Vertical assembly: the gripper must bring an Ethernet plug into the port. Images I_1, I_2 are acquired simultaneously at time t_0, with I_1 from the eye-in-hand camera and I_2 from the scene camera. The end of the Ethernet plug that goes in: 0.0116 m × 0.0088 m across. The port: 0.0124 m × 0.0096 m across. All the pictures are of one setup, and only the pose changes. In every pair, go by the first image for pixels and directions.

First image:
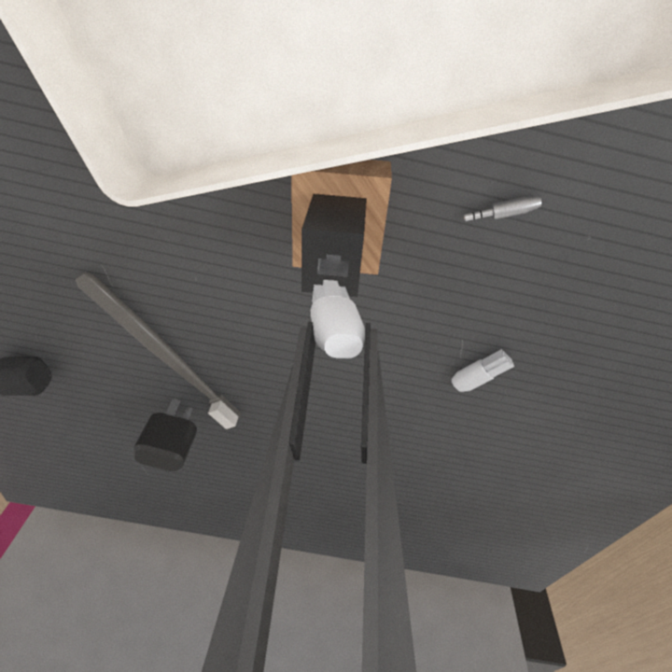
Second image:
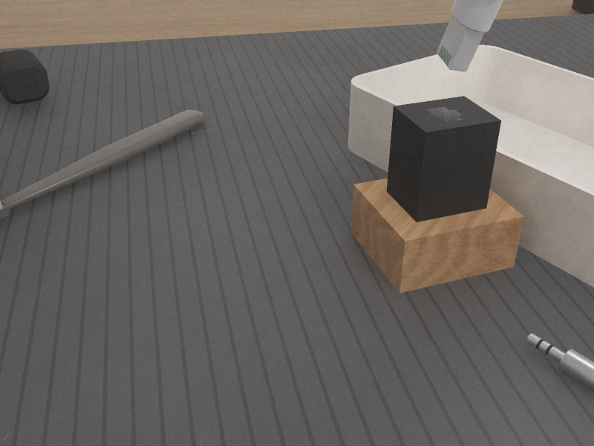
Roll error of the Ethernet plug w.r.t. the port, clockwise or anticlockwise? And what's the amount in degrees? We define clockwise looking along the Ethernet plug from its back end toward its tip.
clockwise, 5°

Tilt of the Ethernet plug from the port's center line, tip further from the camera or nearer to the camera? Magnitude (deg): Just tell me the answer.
further, 13°

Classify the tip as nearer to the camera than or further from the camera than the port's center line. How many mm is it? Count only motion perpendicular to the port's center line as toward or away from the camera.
0 mm

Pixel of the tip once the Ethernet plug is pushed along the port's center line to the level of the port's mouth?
(333, 267)

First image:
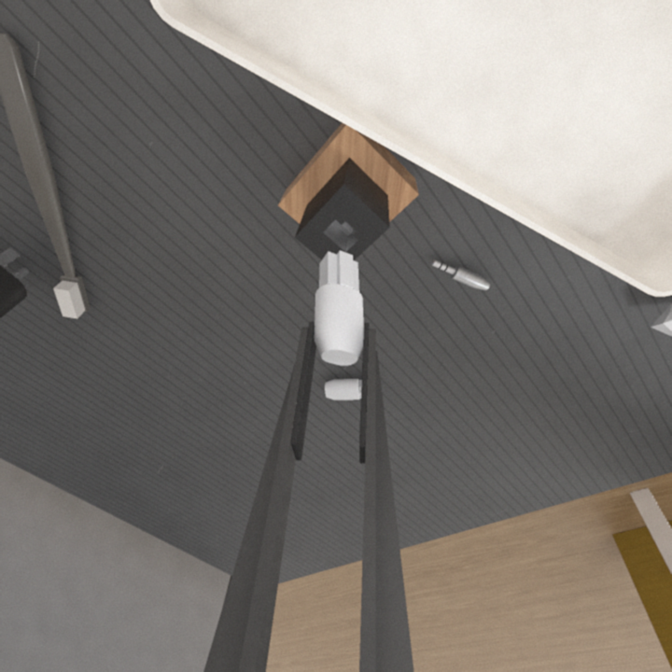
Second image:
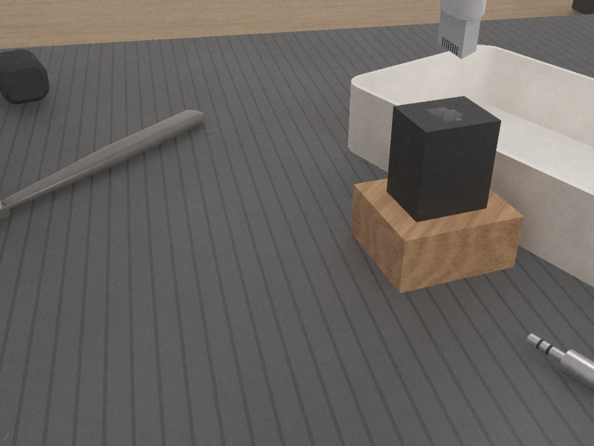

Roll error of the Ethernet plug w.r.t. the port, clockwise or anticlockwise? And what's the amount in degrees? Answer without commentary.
anticlockwise, 14°

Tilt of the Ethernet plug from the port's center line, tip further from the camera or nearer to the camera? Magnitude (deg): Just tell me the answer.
nearer, 17°

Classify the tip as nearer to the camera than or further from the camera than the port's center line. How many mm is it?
nearer, 1 mm

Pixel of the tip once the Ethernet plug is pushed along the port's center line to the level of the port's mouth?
(343, 233)

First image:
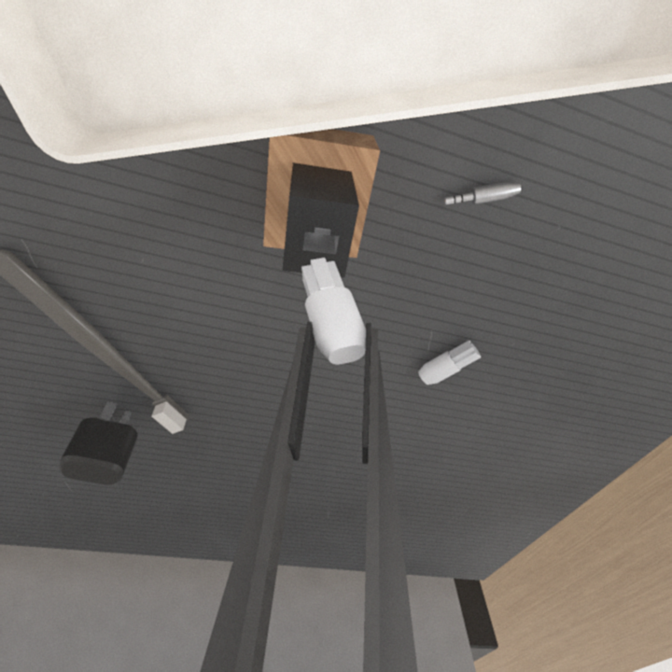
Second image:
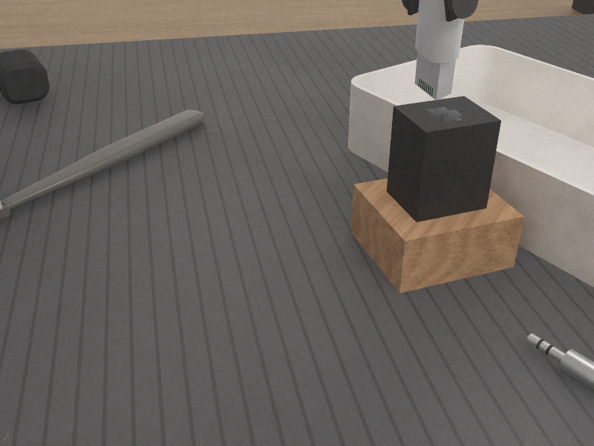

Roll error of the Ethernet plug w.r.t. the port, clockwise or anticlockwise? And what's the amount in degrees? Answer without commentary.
anticlockwise, 11°

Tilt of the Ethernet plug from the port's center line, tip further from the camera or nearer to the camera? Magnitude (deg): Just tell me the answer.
nearer, 10°

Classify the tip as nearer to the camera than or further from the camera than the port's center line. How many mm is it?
further, 5 mm

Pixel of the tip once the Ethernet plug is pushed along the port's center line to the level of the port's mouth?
(317, 256)
